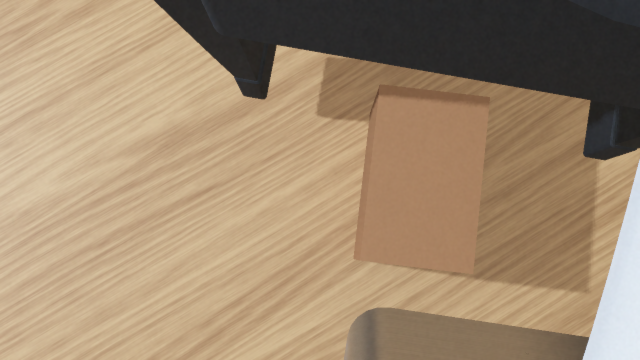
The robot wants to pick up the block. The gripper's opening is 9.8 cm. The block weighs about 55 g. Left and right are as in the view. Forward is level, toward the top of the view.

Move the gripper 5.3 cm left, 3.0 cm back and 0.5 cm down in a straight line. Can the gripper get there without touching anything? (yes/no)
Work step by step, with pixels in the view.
Path of the gripper's tip: (428, 96) to (258, 197)
Height above the table: 2.2 cm to 1.6 cm
After 4.3 cm, a finger hits the block at (461, 224).
Answer: no
